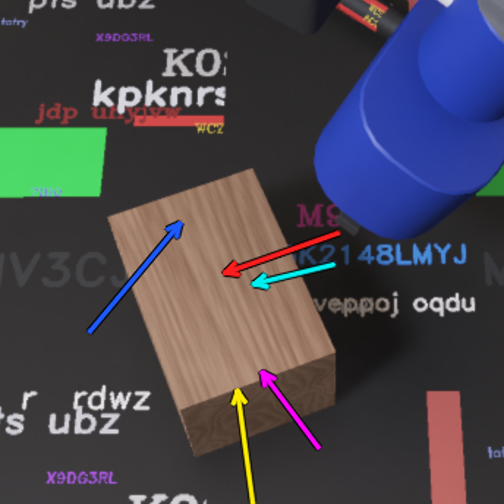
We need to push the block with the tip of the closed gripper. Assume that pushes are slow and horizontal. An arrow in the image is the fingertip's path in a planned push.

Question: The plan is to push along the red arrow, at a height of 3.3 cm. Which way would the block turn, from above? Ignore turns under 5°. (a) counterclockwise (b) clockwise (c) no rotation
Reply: a
